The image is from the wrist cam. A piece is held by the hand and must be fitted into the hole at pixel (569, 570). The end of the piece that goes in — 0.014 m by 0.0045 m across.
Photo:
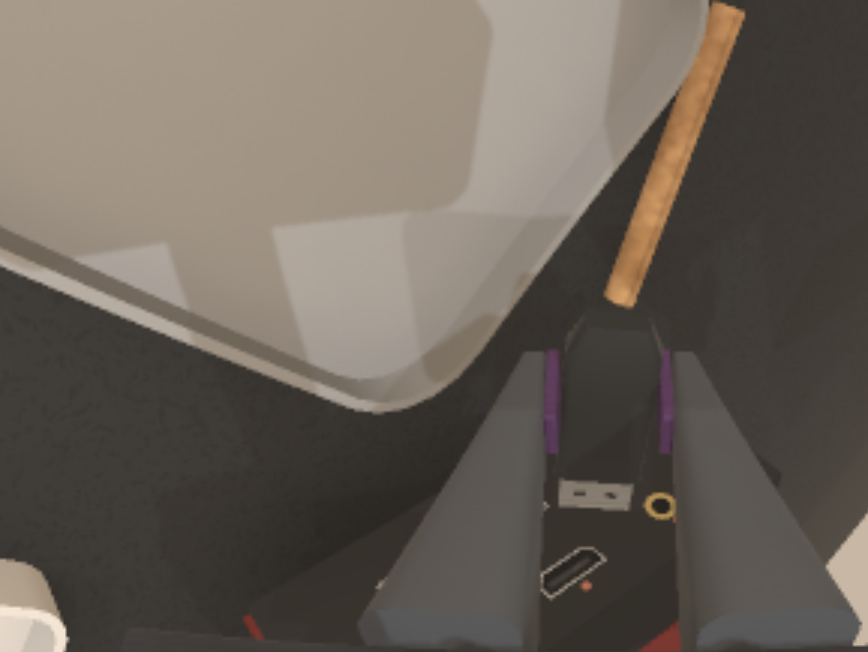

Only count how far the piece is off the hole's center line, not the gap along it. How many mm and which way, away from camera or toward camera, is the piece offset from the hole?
6.8 mm away from the camera.

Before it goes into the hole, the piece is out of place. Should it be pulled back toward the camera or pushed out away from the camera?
Pulled back

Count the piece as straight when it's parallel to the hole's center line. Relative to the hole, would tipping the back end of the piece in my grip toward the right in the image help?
No

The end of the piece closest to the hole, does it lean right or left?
It leans left.

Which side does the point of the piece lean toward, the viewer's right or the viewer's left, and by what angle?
The viewer's left, 3°

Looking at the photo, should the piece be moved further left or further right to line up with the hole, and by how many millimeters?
Further left, 4.3 mm

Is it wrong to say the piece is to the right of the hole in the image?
No

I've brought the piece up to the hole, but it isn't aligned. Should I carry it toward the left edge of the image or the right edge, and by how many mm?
The left edge, 4.3 mm

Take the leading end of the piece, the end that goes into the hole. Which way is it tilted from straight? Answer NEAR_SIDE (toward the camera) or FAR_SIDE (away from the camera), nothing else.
NEAR_SIDE

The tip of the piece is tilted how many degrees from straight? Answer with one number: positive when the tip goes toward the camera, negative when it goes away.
+2°

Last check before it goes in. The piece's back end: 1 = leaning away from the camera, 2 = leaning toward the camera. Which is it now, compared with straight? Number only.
1

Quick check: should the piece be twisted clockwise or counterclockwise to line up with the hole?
counterclockwise
